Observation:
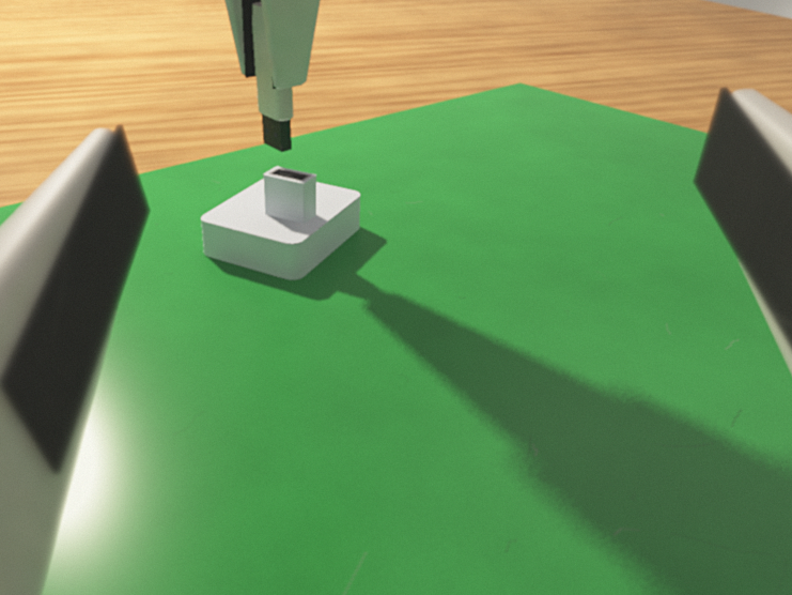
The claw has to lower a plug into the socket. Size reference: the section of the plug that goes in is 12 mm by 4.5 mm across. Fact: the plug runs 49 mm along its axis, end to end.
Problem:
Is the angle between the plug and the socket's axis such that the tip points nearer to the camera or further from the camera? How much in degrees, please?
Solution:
1° further
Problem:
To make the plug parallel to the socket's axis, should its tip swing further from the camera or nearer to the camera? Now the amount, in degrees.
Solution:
1° nearer
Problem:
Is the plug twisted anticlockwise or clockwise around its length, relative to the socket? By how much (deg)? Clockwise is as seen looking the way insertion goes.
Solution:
23° clockwise
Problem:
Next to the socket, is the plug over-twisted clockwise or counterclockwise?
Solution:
clockwise
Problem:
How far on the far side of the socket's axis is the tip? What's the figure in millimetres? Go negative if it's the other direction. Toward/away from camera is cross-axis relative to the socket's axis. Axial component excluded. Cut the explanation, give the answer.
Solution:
12.6
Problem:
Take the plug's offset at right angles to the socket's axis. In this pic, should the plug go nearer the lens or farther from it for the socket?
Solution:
Nearer
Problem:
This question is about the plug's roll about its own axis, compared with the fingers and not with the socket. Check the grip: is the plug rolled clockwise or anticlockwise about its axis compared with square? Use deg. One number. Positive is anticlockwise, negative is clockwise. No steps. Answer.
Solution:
0
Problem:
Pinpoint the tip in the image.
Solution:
(277,146)
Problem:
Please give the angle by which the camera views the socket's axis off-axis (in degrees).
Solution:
68
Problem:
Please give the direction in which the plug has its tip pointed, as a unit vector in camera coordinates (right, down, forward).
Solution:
[0.01, 0.89, 0.46]
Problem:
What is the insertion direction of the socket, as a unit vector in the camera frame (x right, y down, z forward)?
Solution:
[-0.01, 0.90, 0.44]
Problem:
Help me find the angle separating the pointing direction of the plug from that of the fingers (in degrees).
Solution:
2
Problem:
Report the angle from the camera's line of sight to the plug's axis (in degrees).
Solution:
69
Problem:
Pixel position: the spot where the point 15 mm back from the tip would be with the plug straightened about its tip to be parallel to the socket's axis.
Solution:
(276,105)
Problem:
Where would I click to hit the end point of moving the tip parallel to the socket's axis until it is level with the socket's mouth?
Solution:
(277,161)
